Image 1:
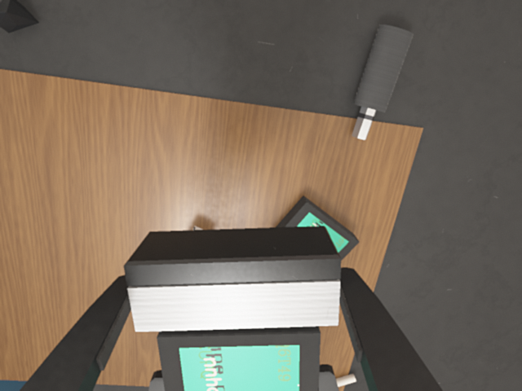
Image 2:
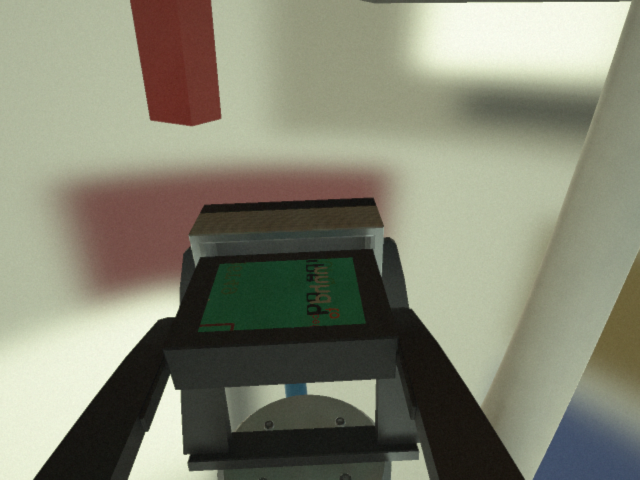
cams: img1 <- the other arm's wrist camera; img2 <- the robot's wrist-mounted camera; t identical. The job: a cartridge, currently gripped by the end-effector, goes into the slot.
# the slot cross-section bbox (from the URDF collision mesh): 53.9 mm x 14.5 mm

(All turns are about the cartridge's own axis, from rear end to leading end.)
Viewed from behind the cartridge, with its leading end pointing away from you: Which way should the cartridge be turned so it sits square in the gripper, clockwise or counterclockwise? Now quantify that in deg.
0°
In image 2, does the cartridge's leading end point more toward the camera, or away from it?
Away
